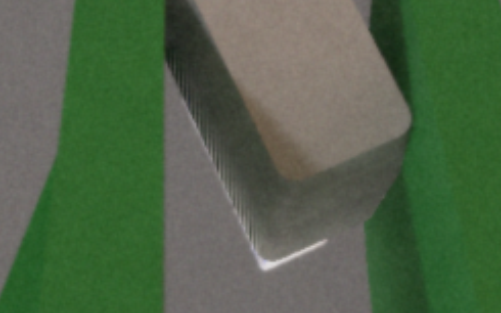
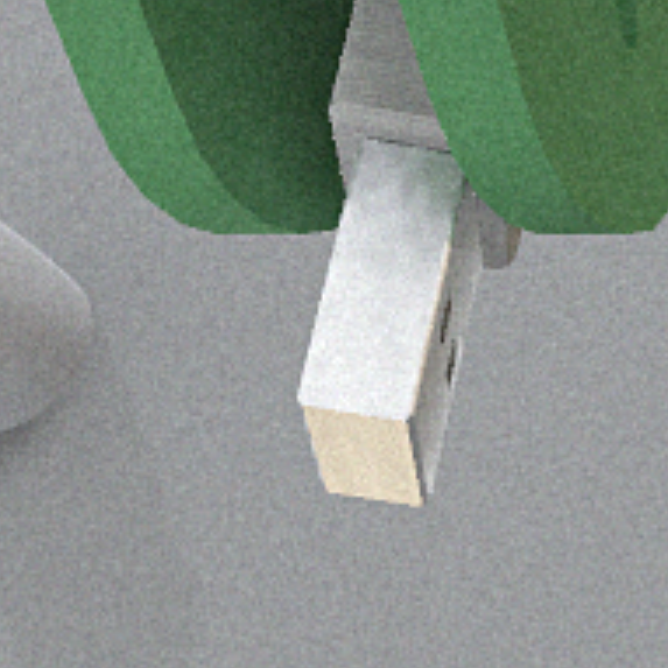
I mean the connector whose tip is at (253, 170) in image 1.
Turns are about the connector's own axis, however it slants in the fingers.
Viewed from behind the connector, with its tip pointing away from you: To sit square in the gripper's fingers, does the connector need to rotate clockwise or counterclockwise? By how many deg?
Clockwise, 24°
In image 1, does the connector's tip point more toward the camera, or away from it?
Away
